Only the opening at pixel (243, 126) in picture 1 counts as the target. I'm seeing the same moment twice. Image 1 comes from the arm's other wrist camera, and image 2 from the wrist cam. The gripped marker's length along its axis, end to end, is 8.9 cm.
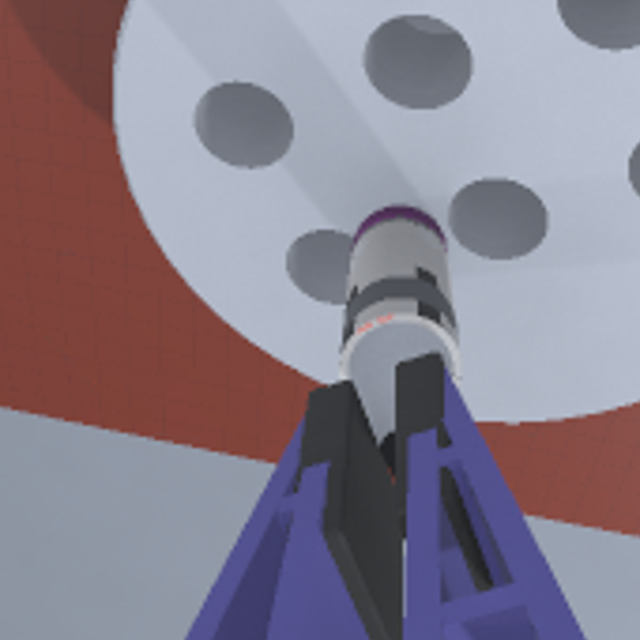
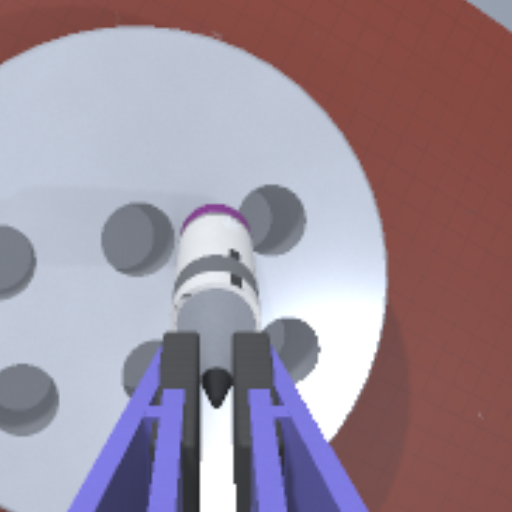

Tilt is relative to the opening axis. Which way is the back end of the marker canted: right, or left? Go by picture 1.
It's canted right.
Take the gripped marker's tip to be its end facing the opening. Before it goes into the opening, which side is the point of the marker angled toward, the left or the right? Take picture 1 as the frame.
It's angled toward the left.
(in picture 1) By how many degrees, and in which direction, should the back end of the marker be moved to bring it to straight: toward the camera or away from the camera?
21°, away from the camera
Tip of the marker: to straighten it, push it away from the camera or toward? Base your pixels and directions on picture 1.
Toward
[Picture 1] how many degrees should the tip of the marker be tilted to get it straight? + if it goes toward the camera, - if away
+21°
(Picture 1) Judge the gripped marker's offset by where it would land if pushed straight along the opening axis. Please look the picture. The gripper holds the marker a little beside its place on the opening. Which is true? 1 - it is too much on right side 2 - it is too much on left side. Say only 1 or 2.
1
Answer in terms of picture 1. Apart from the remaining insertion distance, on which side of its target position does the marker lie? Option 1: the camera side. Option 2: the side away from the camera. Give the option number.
2
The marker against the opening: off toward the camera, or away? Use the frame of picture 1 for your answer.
away
